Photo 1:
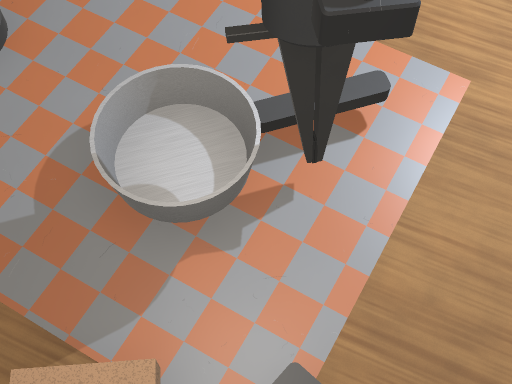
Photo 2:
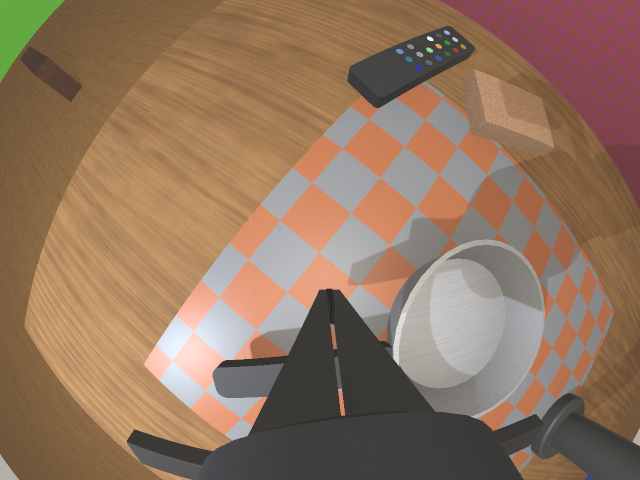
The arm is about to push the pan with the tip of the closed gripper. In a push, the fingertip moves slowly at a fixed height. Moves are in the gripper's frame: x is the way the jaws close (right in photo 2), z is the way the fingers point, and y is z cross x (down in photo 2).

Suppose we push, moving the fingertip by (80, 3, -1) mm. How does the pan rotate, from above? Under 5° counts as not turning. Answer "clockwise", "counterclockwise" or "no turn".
clockwise

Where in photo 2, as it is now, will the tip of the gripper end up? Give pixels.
(446, 299)

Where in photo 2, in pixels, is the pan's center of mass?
(453, 332)

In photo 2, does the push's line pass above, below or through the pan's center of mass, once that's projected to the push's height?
Above it

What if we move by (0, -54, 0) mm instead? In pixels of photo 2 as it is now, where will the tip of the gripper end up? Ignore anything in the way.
(331, 210)

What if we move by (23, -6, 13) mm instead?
(363, 282)

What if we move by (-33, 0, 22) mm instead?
(280, 284)

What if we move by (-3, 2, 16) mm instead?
(323, 290)
